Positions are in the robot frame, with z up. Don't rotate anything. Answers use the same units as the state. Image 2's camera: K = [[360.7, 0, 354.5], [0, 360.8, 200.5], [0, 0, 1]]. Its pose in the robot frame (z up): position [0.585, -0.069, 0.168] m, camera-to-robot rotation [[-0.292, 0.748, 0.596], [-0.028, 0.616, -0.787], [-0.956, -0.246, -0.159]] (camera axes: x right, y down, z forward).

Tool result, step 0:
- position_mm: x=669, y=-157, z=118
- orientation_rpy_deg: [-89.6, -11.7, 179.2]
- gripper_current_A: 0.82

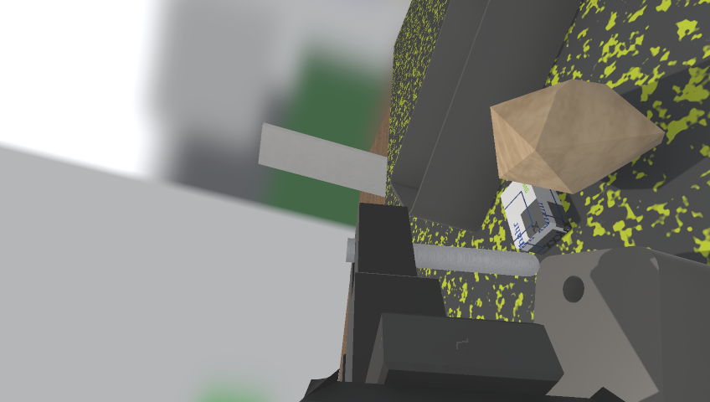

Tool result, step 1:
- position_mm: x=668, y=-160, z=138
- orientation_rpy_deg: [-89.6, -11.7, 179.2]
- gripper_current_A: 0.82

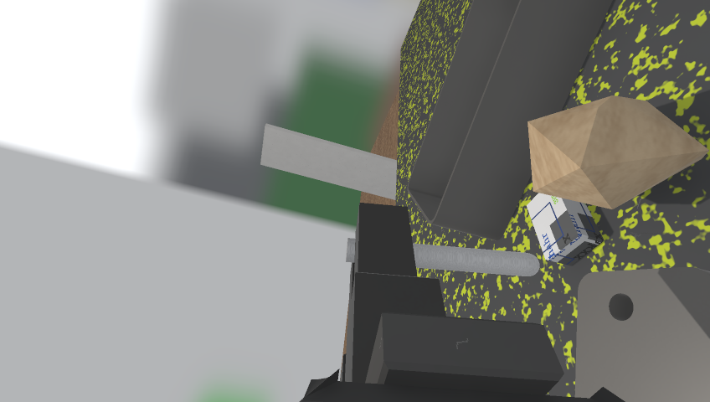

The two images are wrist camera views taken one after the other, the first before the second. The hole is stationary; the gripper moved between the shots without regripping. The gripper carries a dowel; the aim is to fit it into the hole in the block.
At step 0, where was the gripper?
x=669, y=-157, z=118
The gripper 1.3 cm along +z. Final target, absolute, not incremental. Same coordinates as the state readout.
x=668, y=-160, z=151
